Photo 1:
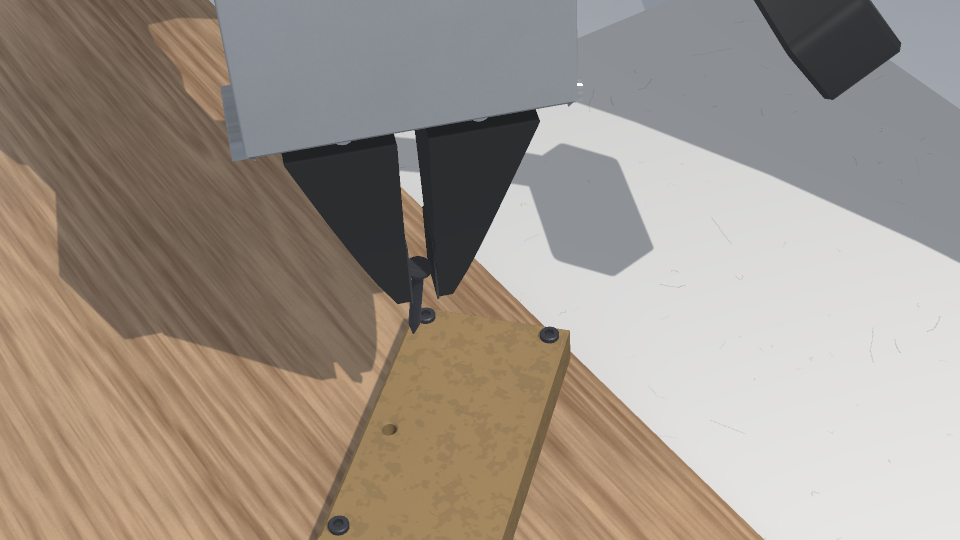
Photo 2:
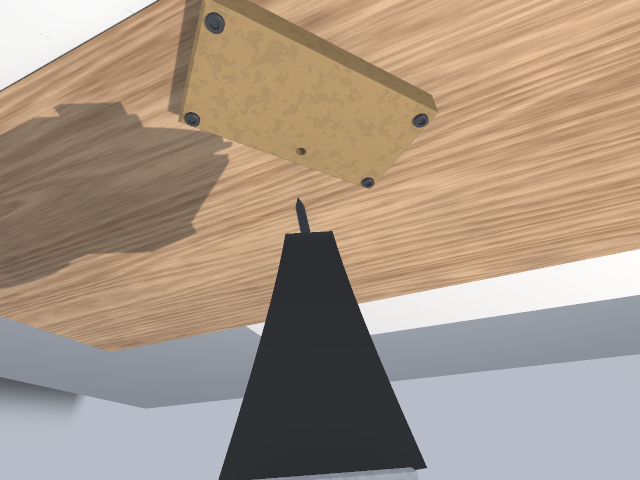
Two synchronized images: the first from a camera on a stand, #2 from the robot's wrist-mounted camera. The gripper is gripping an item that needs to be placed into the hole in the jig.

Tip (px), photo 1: (413, 333)
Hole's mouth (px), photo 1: (389, 428)
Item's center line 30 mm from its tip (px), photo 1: (418, 269)
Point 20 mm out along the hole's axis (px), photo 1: (383, 384)
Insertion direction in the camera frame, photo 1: [0.06, 0.73, 0.68]
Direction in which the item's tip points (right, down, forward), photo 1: [-0.08, 0.63, 0.78]
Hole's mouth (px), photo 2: (300, 152)
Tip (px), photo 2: (298, 198)
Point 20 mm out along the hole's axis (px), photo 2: (300, 182)
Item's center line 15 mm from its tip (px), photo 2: (304, 225)
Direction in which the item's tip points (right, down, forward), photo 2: [-0.19, -0.74, 0.65]
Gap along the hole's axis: 39.0 mm
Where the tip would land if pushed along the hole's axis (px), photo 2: (299, 133)
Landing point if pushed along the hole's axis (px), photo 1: (423, 421)
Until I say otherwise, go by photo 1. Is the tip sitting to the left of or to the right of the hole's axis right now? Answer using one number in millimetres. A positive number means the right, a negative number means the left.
+10.9
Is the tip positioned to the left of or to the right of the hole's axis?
Right
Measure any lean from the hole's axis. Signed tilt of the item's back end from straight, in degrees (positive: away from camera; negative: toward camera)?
-9.0°
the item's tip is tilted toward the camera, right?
no
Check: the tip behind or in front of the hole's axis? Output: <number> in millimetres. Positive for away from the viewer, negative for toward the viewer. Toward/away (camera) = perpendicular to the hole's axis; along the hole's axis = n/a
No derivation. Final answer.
+1.0
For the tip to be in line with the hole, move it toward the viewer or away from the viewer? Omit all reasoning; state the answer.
Toward
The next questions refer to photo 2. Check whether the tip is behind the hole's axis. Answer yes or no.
No
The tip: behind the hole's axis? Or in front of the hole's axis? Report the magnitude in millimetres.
In front, 11.0 mm
